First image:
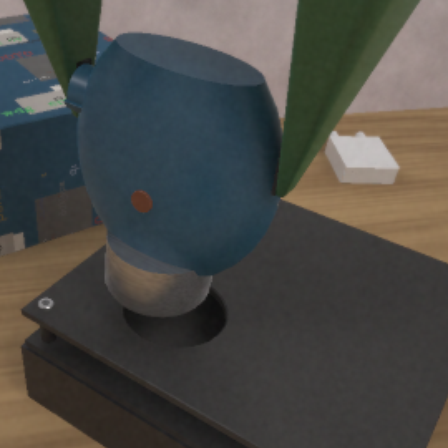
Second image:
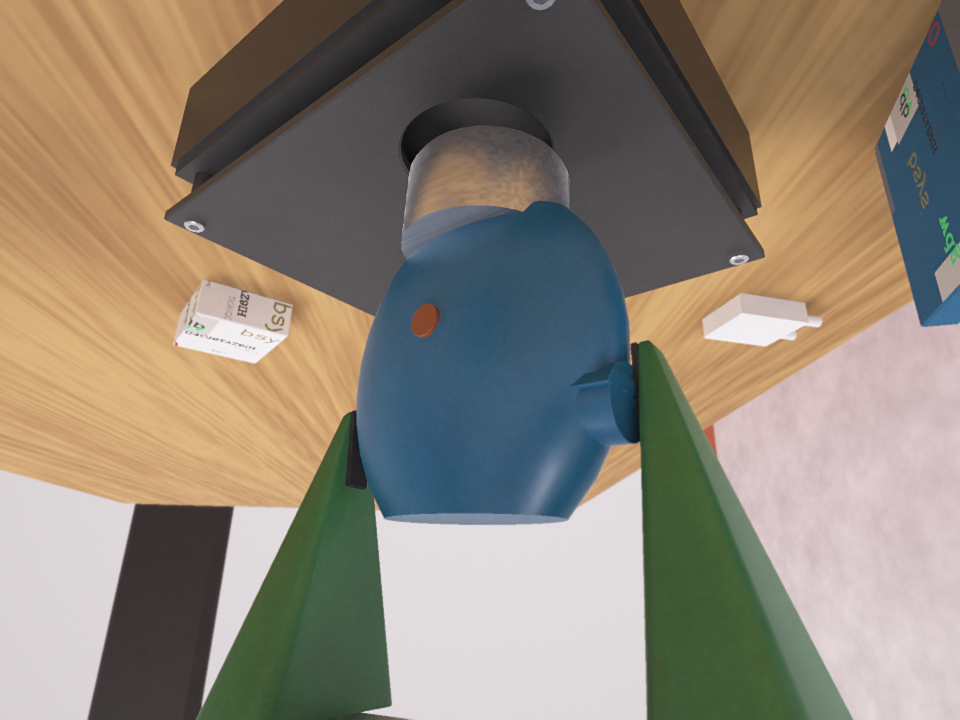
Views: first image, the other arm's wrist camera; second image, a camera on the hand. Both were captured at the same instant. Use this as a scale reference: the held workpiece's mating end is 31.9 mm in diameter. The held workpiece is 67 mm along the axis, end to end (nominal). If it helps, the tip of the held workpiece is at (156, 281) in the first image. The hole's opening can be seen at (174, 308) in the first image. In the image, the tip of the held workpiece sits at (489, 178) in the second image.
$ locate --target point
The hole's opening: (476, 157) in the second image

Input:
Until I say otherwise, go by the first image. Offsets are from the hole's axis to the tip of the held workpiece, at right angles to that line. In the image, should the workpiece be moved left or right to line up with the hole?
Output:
Right
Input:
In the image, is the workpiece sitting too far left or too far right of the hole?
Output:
Left
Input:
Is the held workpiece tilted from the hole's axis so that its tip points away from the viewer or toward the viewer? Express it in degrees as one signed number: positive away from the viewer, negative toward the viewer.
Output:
+1
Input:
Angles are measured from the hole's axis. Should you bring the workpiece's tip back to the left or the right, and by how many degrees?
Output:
The right, 2°
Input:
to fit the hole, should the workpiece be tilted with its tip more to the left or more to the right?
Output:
right
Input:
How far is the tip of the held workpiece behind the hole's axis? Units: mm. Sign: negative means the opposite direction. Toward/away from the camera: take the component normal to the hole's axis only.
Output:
0
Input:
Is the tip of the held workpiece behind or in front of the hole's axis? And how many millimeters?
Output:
0 mm
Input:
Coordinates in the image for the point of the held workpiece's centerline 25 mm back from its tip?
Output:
(166, 213)
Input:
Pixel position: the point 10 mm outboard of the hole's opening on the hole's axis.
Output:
(177, 284)
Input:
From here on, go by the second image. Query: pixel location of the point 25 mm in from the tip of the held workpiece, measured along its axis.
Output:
(482, 290)
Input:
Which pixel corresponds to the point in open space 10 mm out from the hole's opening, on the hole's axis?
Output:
(475, 196)
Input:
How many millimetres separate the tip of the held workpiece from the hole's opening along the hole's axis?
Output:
10 mm
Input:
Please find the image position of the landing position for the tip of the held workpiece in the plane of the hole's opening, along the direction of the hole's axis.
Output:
(490, 139)
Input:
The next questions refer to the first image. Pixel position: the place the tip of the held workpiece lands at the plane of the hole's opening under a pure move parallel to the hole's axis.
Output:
(154, 305)
